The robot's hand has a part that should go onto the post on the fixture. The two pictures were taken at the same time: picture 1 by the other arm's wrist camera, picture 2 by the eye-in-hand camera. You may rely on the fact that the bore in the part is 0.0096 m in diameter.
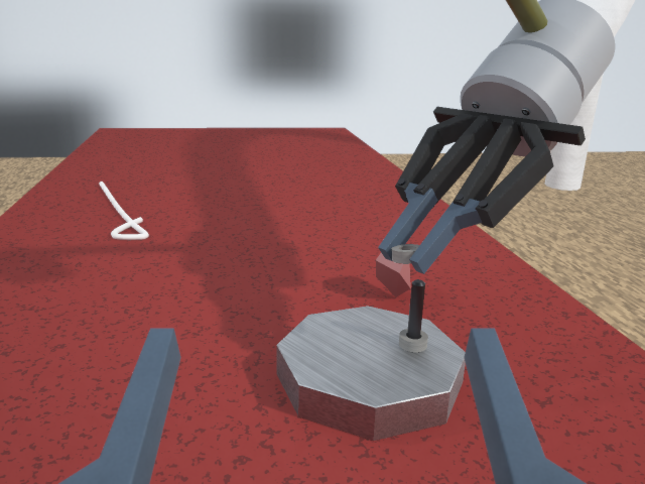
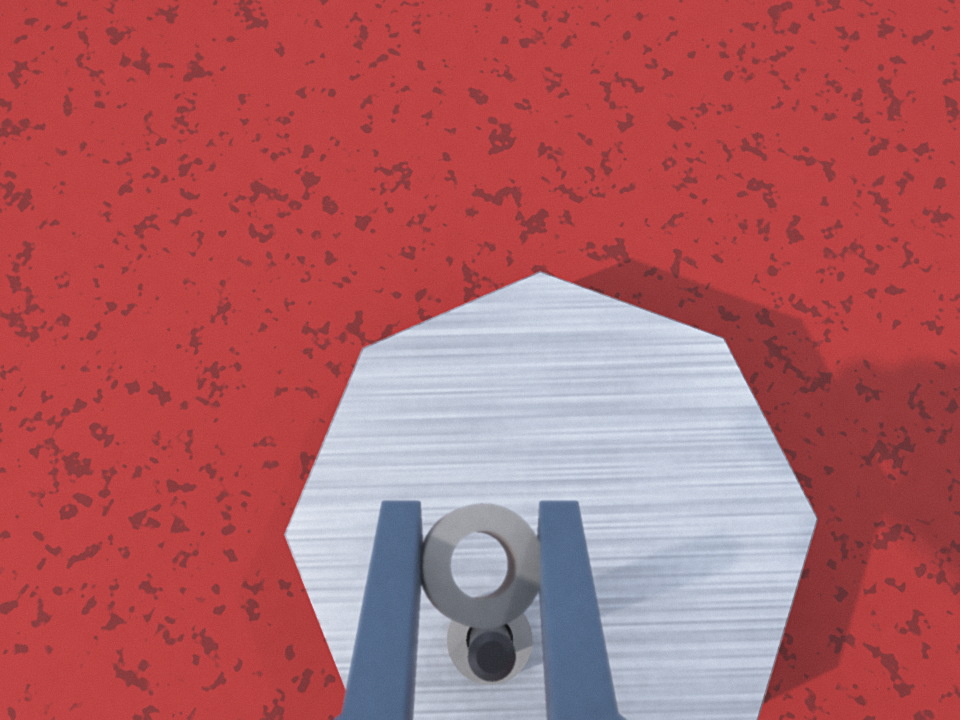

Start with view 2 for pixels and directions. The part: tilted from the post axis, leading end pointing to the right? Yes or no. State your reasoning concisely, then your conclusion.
Leading end at (476, 564)
10 mm back along its center line: (487, 565)
If it were straight, that would be at (476, 564)
The difference has a component of 11.7 px to the right
At about 7.2 px/mm, that's 11.7 / 7.2 = 1.6 mm
Its tail end leans asin(1.6 / 10) = 9° that way, so its leading end points to the left
Answer: no

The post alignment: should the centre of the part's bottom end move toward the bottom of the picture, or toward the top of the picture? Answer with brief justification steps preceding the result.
Leading end at (476, 564), post at (491, 657)
Gap along the axis ≈ 18.1 mm
Pushed straight on, it lands at (476, 564)
Its miss has a component of 92.6 px toward the top of the picture
Scale that way ≈ 6.21 px/mm
Offset = 92.6 / 6.21 = 14.9 mm
Answer: down
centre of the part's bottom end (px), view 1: (407, 259)
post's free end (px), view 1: (418, 281)
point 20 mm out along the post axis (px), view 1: (421, 249)
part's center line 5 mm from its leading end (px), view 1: (407, 251)
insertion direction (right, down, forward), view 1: [-0.03, 0.94, 0.35]
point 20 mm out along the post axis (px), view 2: (493, 670)
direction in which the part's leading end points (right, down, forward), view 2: [-0.16, 0.21, 0.96]
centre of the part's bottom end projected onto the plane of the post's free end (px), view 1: (405, 289)
